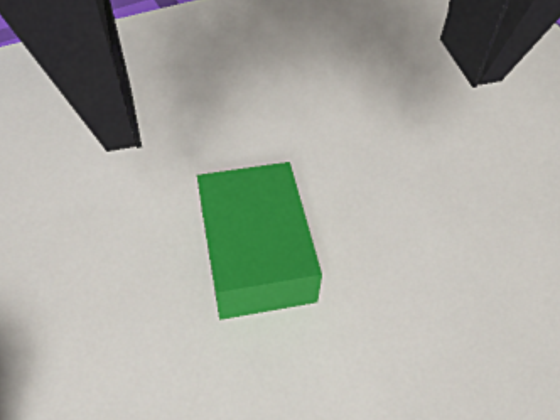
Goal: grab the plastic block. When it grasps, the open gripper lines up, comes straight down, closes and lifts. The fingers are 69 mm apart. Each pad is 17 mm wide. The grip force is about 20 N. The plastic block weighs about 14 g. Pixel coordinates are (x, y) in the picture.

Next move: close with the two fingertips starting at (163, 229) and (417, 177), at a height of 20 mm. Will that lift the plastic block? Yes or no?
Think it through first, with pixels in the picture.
Way in: clear.
Between the pads: nothing. They close 5 mm short of it.
Answer: No
